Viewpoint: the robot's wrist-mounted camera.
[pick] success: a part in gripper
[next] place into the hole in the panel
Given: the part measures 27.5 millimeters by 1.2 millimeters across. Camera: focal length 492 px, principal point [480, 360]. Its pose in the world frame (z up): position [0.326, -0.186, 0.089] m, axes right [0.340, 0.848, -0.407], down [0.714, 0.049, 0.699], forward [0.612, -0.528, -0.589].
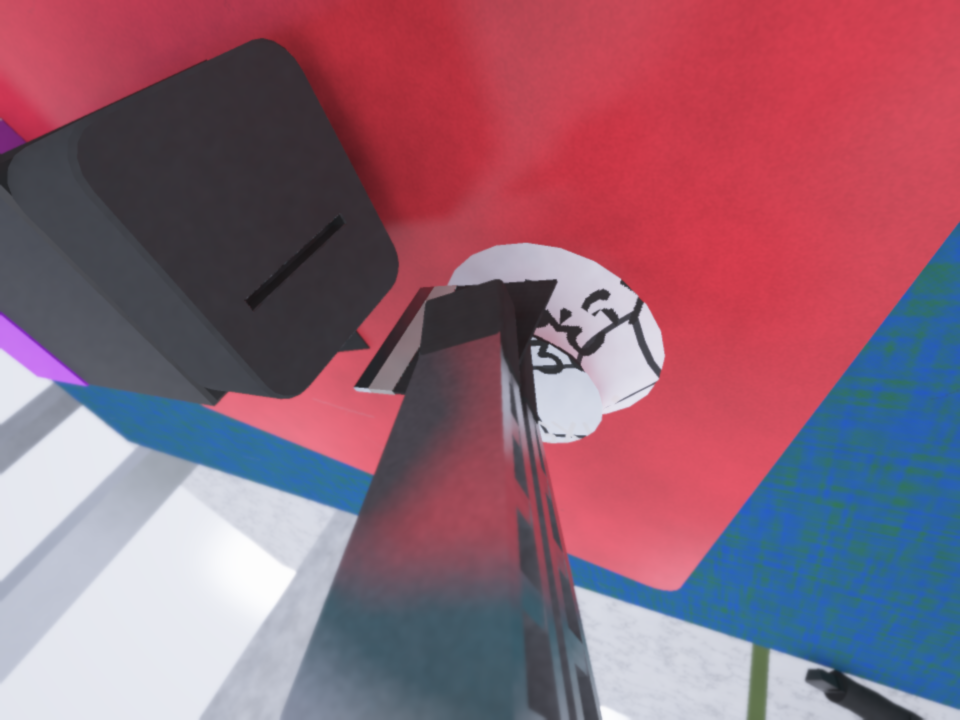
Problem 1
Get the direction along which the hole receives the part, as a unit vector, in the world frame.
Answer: [0.00, -1.00, 0.00]
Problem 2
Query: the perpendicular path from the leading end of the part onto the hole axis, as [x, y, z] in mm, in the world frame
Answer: [-19.1, 0.0, -0.6]
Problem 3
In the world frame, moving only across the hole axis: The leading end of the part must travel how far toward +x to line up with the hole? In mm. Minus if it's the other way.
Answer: -19.1
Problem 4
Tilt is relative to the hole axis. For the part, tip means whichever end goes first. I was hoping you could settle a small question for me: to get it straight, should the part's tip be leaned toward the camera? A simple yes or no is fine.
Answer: Yes
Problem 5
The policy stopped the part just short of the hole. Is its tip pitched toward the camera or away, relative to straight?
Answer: Its tip is pitched away from the camera.
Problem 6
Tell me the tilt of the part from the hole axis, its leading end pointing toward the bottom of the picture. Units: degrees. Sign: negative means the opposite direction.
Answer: +1
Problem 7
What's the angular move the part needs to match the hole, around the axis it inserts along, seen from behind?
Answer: 5 degrees clockwise
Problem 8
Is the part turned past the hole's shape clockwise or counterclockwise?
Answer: counterclockwise
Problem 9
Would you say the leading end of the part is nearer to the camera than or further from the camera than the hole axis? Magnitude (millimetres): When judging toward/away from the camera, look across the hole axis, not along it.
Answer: Further, 11.1 mm
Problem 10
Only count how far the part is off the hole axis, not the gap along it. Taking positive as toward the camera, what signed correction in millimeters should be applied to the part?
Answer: +11.1 mm
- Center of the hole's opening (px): [300, 258]
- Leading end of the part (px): [390, 335]
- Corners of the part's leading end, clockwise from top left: [420, 287], [422, 291], [356, 390], [353, 387]
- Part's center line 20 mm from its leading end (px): [471, 336]
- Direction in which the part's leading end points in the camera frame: [-0.82, -0.03, 0.57]
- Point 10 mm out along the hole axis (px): [336, 254]
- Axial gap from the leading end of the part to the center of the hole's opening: 11.9 mm
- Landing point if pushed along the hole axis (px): [349, 334]
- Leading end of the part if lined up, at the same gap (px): [344, 254]
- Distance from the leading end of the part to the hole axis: 19.1 mm
